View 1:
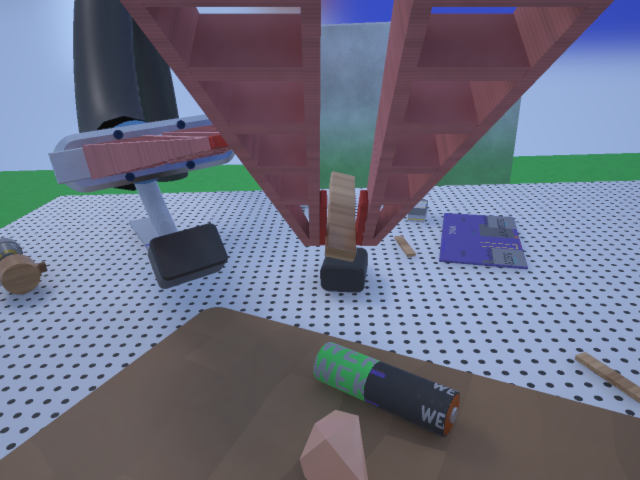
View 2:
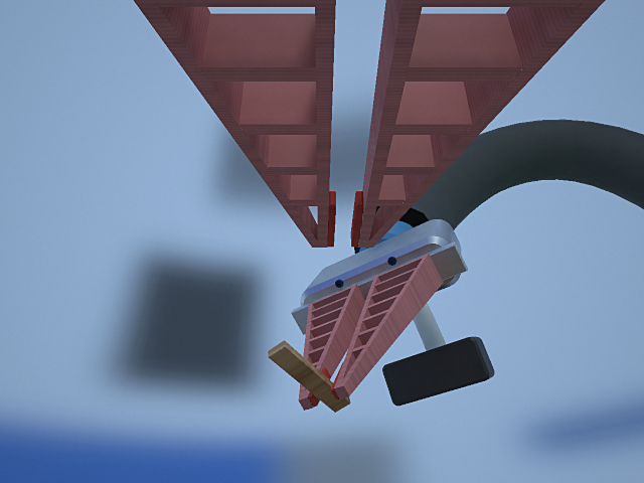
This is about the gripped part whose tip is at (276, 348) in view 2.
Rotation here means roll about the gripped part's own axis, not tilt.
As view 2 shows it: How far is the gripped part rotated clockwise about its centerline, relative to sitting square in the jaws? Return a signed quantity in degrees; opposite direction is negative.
-12

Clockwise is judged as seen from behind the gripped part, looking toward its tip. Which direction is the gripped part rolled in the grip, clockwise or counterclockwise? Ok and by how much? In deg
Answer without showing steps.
12° clockwise

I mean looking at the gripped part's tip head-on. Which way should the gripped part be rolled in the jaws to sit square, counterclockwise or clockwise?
clockwise

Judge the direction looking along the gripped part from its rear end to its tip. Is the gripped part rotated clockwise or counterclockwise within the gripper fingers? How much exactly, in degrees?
12° clockwise
